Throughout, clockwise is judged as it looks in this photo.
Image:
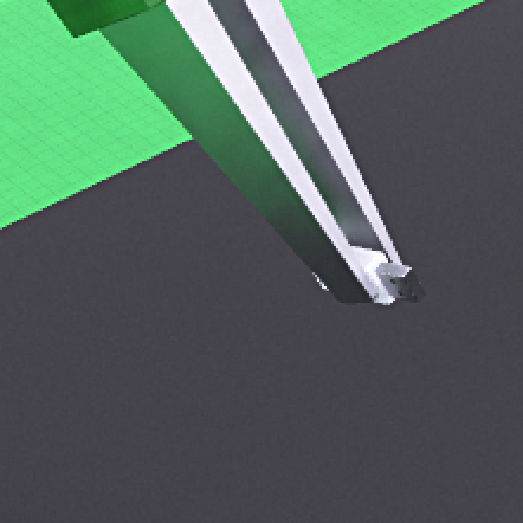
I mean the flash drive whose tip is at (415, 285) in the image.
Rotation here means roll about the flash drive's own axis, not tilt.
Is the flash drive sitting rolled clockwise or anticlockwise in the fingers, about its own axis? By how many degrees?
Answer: Anticlockwise, 9°
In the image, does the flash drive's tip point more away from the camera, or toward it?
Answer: Toward
